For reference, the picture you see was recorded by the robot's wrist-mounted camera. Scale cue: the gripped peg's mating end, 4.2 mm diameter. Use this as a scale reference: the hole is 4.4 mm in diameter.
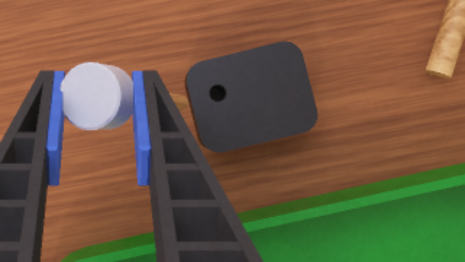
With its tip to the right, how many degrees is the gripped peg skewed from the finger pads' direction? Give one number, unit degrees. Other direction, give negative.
24
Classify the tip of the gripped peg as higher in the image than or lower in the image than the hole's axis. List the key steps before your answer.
Tip at (180, 102), hole at (218, 93)
Gap along the axis ≈ 15.7 mm
Pushed straight in, it lands at (178, 103)
Its miss has a component of 10.7 px toward the bottom of the picture
Scale that way ≈ 3.54 px/mm
Offset = 10.7 / 3.54 = 3.0 mm
=> lower
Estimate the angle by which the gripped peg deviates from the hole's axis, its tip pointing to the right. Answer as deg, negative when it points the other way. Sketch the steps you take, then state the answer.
Tip at (180, 102)
50 mm back along its center line: (104, 97)
If it were straight, that would be at (187, 96)
The difference has a component of 82.3 px to the left
At about 4.95 px/mm, that's 82.3 / 4.95 = 16.6 mm
Its back end leans asin(16.6 / 50) = 19° that way, so its tip points to the right
=> 19
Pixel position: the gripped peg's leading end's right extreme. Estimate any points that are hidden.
(188, 102)
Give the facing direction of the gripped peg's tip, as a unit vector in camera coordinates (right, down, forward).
[0.40, 0.03, 0.91]
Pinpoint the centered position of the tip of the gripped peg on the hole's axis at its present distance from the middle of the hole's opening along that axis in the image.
(222, 90)
